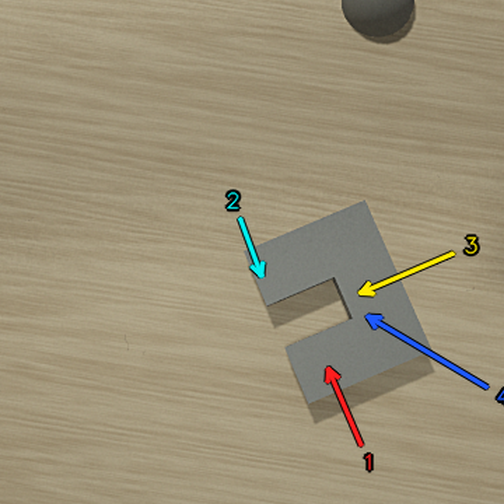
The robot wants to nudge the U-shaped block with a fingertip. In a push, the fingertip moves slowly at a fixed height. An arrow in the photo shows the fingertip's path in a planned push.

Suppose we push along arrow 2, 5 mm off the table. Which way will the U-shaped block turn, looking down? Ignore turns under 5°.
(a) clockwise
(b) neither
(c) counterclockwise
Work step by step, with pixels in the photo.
The push goes from (240, 218) to (261, 275).
In the photo, it goes mostly down.
The center of mass is at (340, 299).
The push's line passes left of the center of mass.
Pushing down, left of the center of mass, turns it counterclockwise.
Answer: c
